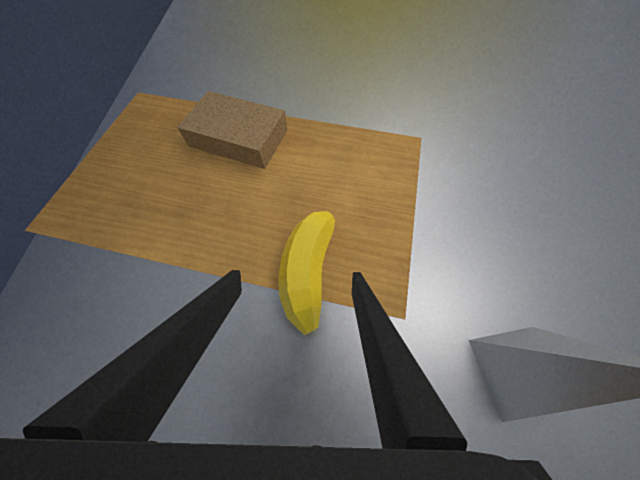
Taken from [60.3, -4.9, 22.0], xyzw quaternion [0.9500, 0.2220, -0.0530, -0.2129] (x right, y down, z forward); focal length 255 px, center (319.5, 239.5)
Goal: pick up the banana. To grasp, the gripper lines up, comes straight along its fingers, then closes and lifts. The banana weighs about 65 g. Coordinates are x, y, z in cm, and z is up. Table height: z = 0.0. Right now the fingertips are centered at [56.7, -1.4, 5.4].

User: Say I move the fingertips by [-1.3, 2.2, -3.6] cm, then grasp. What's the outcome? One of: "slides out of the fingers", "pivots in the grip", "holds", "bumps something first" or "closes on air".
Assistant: holds

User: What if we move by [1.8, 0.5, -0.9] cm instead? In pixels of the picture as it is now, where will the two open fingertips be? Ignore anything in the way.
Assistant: [269, 289] and [376, 291]

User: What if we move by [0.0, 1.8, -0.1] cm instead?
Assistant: [255, 259] and [361, 261]

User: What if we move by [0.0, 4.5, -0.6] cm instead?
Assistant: [277, 231] and [375, 232]

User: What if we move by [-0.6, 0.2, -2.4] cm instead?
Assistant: [245, 284] and [342, 286]

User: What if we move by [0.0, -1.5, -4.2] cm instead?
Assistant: [246, 312] and [338, 314]

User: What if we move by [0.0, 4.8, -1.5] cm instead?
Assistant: [280, 234] and [373, 235]

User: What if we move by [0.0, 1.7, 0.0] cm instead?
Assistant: [254, 260] and [361, 262]
